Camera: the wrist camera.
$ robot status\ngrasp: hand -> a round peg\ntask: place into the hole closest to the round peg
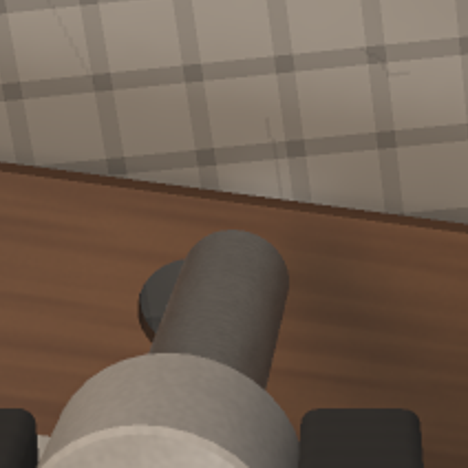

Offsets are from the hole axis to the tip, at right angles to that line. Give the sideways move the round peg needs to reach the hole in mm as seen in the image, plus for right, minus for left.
-4 mm
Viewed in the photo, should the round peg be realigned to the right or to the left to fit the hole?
Left
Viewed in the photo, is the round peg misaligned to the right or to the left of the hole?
Right
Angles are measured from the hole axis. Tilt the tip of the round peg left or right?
Left
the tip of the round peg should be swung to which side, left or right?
left
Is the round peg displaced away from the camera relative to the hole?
No
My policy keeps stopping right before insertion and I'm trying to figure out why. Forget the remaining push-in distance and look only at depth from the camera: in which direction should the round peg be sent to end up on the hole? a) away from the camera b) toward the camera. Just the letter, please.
a
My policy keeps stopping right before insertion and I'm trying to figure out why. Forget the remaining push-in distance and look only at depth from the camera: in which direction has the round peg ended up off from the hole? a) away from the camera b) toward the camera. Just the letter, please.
b
